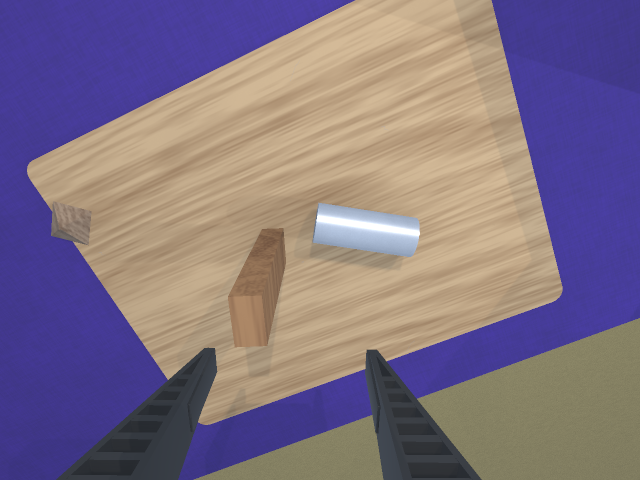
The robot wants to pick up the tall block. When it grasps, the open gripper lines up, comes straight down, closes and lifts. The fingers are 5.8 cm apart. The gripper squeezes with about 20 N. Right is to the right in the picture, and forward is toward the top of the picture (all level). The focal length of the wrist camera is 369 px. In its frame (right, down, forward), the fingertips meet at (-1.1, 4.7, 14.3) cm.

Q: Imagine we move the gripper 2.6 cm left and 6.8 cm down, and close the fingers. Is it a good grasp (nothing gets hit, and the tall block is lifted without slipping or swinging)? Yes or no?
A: Yes

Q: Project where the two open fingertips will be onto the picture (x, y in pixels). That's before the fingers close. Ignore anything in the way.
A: (202, 284) and (305, 285)

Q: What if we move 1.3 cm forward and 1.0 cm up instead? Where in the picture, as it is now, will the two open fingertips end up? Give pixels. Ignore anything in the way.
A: (205, 347) and (370, 349)

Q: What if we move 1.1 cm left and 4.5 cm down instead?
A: (218, 304) and (333, 305)
